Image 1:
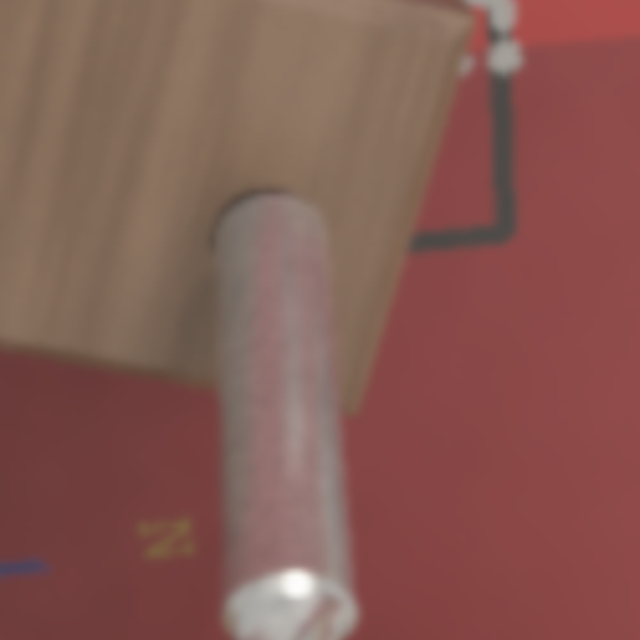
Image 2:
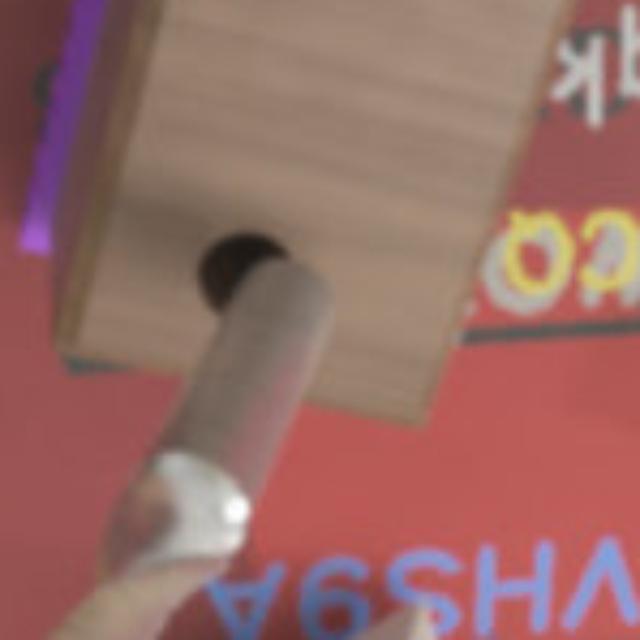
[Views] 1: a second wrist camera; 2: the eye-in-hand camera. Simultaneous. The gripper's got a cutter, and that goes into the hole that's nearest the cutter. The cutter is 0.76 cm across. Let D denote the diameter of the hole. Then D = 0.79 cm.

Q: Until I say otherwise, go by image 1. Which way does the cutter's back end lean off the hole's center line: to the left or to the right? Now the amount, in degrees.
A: Left, 6 deg
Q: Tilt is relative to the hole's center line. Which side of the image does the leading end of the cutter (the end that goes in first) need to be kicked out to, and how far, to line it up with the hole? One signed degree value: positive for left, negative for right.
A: 6°
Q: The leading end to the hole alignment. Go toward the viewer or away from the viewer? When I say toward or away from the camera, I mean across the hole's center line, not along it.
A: Away
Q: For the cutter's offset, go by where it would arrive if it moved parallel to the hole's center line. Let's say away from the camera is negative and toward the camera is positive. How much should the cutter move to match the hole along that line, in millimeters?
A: -2.7 mm
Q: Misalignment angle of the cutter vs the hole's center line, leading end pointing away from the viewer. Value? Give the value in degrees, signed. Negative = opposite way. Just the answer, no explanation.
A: -17
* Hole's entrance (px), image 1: [265, 239]
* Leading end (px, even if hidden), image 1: [270, 229]
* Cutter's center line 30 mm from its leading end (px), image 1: [286, 561]
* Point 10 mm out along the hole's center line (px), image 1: [278, 298]
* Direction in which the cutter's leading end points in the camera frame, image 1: [-0.05, -0.68, 0.74]
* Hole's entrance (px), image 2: [246, 277]
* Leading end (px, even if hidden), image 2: [287, 302]
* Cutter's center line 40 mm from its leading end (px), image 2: [160, 558]
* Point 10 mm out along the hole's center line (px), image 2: [260, 334]
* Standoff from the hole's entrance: 4.7 mm
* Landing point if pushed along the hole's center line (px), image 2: [280, 276]
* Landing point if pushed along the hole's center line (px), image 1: [265, 204]
